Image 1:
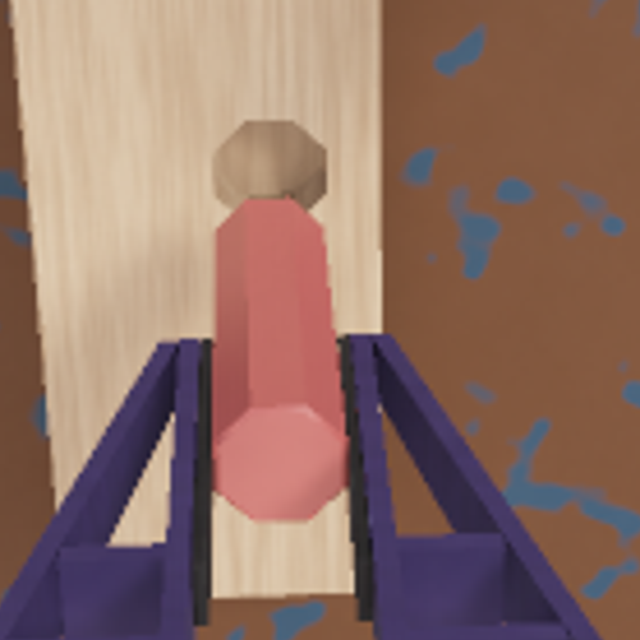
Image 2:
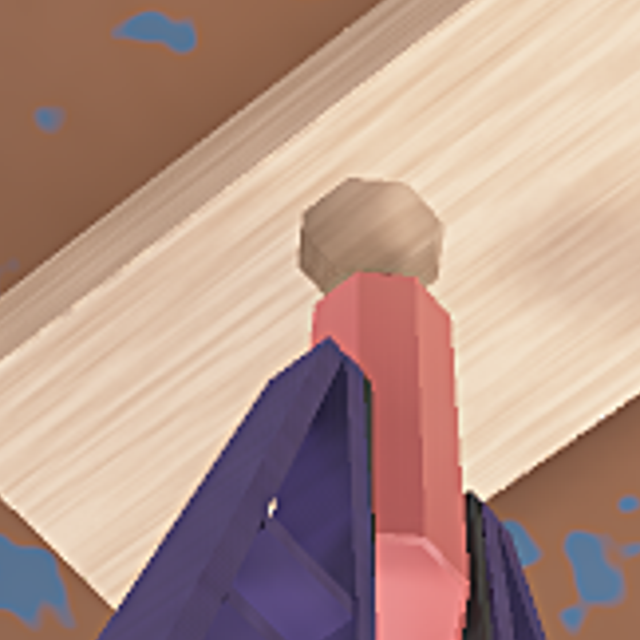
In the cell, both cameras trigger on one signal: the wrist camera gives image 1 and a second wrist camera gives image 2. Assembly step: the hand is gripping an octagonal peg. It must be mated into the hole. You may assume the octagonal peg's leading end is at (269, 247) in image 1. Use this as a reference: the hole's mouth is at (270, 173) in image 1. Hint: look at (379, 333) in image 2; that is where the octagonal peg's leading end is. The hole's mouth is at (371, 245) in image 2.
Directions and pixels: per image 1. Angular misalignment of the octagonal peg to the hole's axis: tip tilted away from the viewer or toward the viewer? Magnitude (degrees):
0 deg
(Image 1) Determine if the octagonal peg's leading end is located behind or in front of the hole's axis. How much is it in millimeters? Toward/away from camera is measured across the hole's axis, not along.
0 mm
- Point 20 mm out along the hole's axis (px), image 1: (274, 267)
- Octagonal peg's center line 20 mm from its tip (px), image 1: (274, 357)
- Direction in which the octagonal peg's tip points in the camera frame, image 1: [-0.02, -0.42, 0.91]
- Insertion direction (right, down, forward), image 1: [-0.01, -0.43, 0.90]
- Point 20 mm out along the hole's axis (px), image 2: (372, 364)
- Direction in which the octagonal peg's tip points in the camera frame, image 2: [0.00, -0.42, 0.91]
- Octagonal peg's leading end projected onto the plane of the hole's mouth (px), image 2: (378, 246)
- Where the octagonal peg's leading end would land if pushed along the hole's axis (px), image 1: (267, 177)
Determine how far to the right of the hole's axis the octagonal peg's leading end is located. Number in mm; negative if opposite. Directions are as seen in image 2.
1
